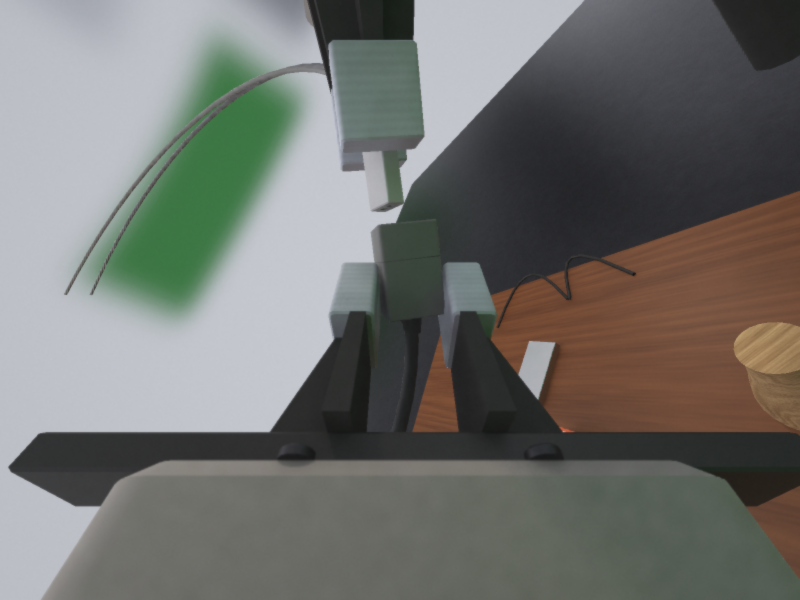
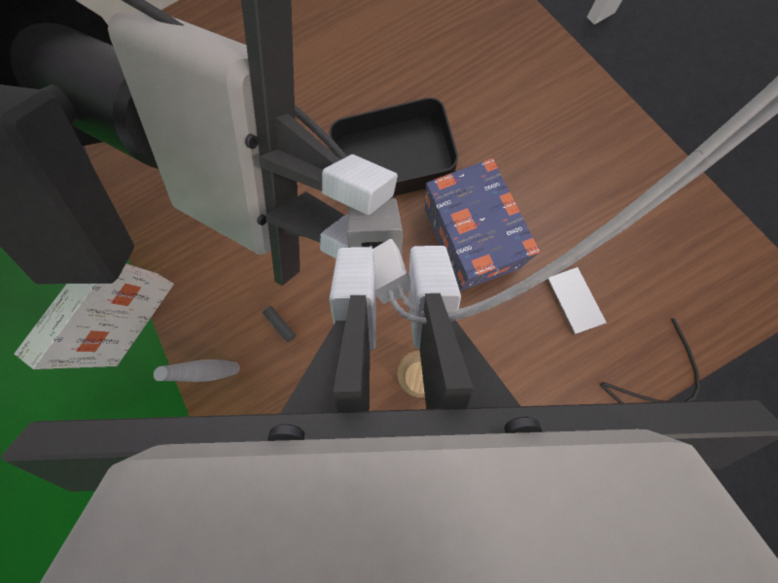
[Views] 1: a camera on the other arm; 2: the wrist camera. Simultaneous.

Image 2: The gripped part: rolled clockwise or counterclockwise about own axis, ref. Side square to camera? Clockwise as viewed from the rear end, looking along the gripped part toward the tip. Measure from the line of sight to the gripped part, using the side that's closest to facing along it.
Counterclockwise

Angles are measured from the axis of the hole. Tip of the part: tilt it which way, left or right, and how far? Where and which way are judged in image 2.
5.9° to the right

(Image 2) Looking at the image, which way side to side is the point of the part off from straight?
Left

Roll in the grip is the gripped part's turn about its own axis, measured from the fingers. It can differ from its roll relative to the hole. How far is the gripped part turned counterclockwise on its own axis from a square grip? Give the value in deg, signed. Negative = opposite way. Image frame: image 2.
29.2

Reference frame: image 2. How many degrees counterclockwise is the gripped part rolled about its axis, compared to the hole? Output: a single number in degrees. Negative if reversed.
29.1

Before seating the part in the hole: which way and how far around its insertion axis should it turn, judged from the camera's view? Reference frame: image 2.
clockwise 29.1°

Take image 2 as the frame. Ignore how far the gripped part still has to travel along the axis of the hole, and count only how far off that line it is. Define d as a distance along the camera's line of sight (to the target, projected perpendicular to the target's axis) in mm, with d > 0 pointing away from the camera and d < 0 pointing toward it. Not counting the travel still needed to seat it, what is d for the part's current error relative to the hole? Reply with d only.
-3

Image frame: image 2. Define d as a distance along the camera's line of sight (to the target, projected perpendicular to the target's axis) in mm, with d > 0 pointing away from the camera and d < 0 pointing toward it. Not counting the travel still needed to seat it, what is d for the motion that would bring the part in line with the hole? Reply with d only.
3

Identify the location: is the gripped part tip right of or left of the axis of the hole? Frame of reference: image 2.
Right
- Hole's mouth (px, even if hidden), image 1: (400, 225)
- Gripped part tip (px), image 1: (387, 207)
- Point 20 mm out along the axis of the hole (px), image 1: (392, 147)
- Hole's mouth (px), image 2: (375, 249)
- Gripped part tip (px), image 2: (383, 250)
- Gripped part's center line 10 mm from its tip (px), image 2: (388, 268)
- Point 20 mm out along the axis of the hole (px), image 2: (377, 286)
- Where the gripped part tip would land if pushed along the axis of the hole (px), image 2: (382, 242)
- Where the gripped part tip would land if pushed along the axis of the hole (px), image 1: (389, 227)
